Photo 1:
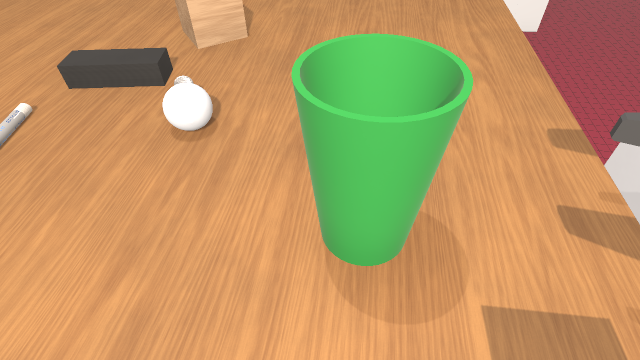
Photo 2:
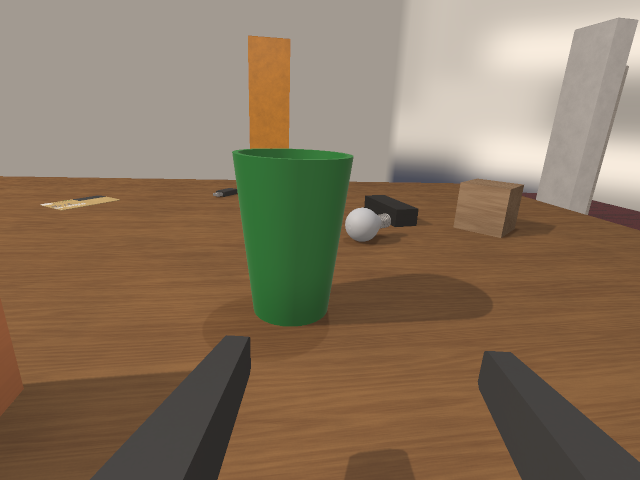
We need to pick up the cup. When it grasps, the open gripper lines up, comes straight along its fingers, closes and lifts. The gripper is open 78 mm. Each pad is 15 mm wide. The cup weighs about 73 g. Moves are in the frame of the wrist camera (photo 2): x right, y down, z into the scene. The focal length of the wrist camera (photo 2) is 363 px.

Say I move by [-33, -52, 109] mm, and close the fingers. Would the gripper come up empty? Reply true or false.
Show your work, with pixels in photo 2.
Open fingertips: [232, 219] and [353, 225]
Their height above the table: 66 mm
Way in: clear.
The fingers overlap it by 23 mm from their tips.
Width at the pads: 63 mm
Once gripped, the pads press on it about 20° from head-on.
Weight: about 73 g
Center of mass: [292, 238]
The pads can hold that.
Answer: false
